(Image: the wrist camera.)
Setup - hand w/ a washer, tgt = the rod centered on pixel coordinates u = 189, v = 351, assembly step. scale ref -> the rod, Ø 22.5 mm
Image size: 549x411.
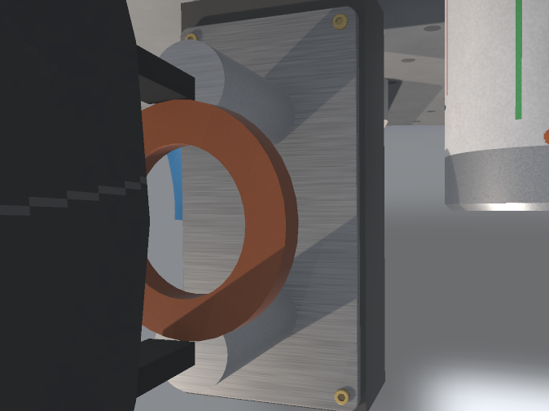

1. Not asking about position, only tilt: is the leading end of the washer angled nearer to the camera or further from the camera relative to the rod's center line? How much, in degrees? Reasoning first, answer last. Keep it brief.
Leading end at x=194, y=220
10 mm back along its center line: x=161, y=223
If it were straight, that would be at x=166, y=221
The difference has a component of 5.4 px further from the camera
At about 4.81 px/mm, that's 5.4 / 4.81 = 1.1 mm
Its rear end leans asin(1.1 / 10) = 6° that way, so its leading end points nearer to the camera
So: Nearer, 6°
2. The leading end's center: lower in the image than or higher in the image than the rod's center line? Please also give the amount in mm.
Higher, 28.3 mm
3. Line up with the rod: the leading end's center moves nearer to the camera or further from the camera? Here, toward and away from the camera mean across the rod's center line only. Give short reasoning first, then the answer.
Leading end at x=194, y=220, rod at x=189, y=351
Gap along the axis ≈ 31.9 mm
Pushed straight on, it lands at x=258, y=217
Its miss has a component of 103.3 px nearer to the camera
Scale that way ≈ 3.41 px/mm
Offset = 103.3 / 3.41 = 30.3 mm
So: Further
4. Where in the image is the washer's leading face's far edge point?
x=113, y=251
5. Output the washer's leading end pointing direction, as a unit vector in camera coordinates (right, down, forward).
[0.42, -0.07, 0.90]
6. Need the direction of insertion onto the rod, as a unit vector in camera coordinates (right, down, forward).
[0.33, -0.02, 0.94]
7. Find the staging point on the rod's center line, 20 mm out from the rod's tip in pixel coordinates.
x=145, y=373
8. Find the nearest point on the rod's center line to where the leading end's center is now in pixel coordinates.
x=111, y=389
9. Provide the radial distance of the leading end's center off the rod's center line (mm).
41.5 mm
